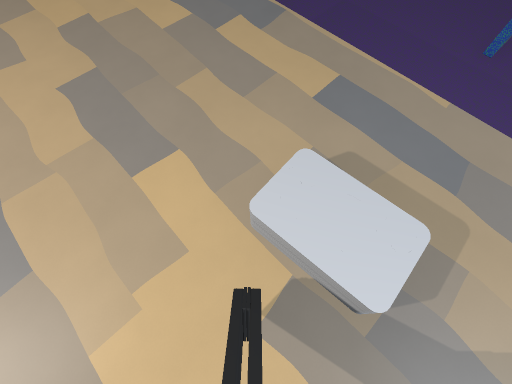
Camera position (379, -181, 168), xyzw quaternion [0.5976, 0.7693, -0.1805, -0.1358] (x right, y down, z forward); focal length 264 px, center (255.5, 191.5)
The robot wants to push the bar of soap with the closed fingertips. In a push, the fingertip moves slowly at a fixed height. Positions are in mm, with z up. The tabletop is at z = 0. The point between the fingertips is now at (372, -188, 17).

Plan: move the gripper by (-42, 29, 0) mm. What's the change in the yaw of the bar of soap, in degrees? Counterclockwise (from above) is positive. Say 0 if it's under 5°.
0
